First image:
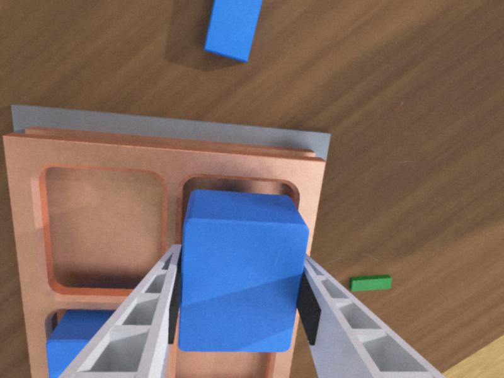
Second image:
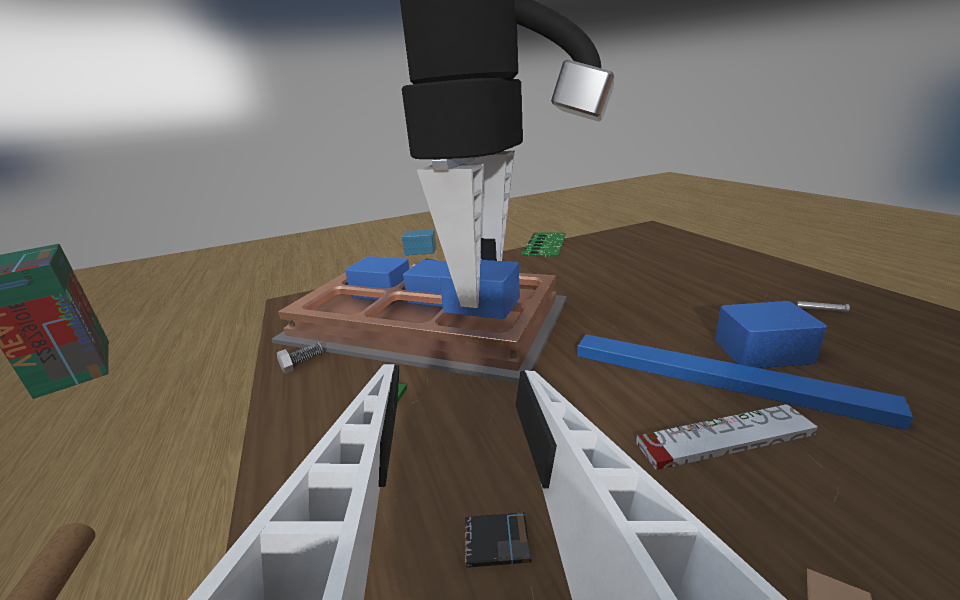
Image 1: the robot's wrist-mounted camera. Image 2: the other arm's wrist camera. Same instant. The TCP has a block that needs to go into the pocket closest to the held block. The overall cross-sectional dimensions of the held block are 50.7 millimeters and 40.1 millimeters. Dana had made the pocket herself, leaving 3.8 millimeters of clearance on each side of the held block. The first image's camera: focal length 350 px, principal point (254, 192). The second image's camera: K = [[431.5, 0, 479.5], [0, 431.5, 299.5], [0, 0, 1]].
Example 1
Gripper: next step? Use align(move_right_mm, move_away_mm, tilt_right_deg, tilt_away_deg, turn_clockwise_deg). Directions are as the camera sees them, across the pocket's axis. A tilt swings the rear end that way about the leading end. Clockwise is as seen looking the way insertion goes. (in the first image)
align(-0.4, 1.7, 0, 0, 0)
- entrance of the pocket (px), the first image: (235, 244)
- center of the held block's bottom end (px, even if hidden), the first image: (236, 249)
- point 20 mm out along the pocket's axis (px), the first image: (237, 268)
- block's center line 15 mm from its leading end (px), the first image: (238, 268)
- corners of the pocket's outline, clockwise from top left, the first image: (182, 177), (297, 185), (280, 302), (177, 300)
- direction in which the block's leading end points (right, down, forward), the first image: [-0.10, -0.32, 0.94]
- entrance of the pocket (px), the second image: (481, 313)
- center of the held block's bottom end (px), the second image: (482, 304)
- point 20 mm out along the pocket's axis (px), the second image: (479, 290)
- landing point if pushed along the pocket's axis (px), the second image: (483, 313)
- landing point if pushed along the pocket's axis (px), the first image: (235, 241)
